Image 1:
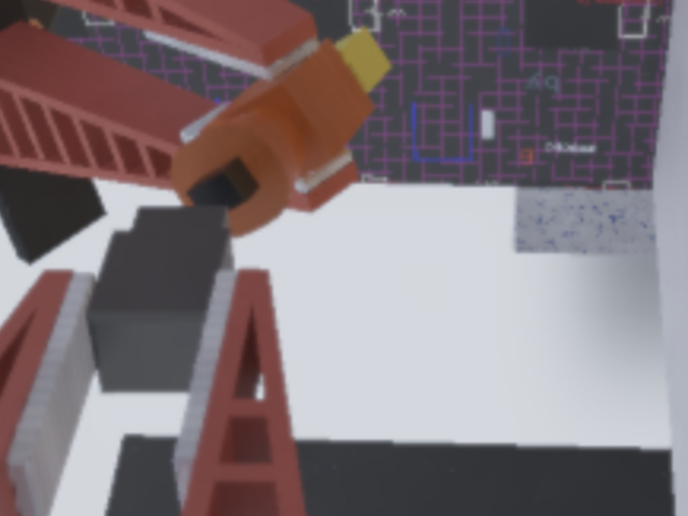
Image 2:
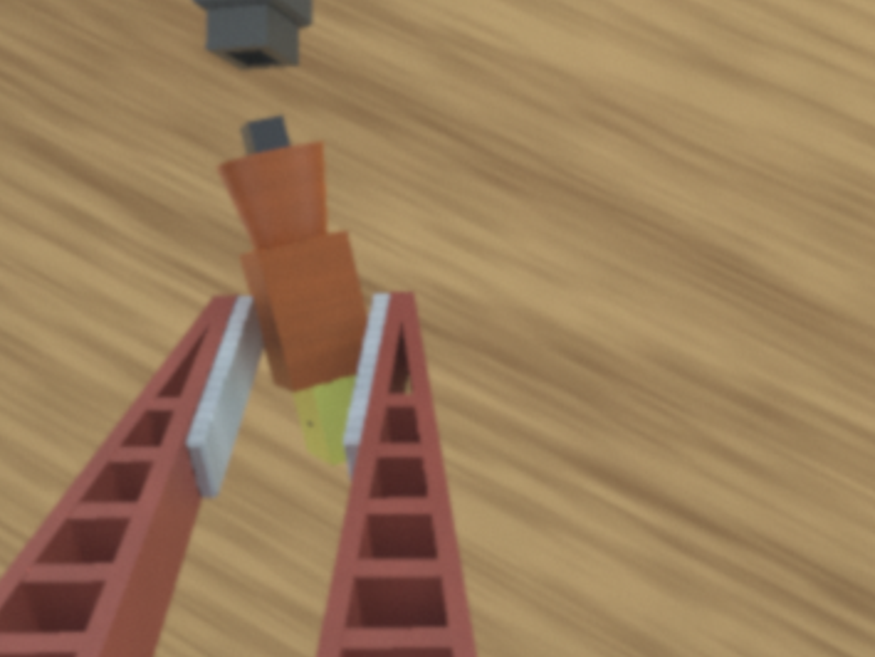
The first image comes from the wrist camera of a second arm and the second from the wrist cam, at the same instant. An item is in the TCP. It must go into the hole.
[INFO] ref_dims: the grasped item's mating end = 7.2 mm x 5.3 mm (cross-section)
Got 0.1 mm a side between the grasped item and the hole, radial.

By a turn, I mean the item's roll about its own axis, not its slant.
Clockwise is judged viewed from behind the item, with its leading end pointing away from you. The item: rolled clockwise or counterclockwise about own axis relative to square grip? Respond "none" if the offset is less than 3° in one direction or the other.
Clockwise
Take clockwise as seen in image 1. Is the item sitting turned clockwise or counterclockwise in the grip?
Counterclockwise
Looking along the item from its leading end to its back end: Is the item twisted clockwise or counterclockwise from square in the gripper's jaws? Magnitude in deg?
25.2° counterclockwise
